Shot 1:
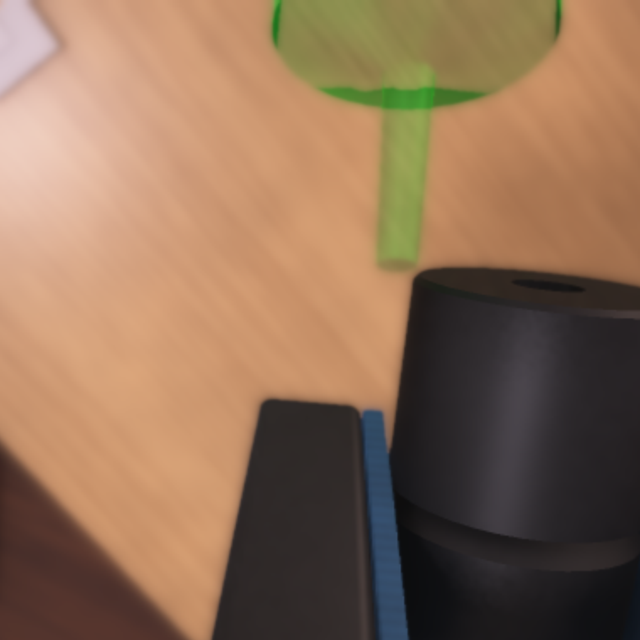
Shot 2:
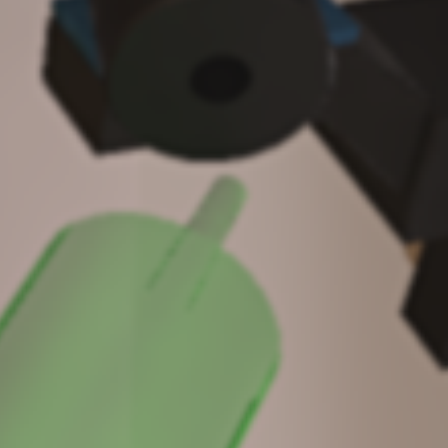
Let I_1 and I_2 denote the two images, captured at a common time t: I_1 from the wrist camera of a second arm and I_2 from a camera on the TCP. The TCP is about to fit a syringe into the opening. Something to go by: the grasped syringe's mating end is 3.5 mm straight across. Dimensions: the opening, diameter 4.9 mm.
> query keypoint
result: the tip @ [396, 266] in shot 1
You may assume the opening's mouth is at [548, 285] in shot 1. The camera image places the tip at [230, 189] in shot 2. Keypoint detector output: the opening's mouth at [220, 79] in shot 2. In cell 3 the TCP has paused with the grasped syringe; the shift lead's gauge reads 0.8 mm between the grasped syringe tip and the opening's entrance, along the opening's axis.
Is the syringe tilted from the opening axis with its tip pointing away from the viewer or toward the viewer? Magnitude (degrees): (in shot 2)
away, 10°

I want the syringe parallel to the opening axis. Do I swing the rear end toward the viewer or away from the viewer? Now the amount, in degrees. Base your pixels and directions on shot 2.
away, 10°

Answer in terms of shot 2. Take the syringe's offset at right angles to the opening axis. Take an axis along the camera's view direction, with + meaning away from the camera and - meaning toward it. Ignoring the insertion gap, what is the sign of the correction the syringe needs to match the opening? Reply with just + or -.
-

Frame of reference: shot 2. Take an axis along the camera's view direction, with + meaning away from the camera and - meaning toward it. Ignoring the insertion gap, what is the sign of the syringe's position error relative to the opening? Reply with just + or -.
+

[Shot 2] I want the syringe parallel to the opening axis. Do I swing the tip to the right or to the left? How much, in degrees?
left, 26°

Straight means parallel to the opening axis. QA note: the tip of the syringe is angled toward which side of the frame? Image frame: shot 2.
Right
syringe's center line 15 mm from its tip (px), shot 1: [409, 62]
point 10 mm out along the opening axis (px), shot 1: [574, 134]
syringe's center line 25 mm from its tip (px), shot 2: [117, 386]
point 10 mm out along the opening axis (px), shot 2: [241, 164]
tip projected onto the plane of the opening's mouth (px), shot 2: [229, 182]
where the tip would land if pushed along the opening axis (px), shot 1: [395, 278]
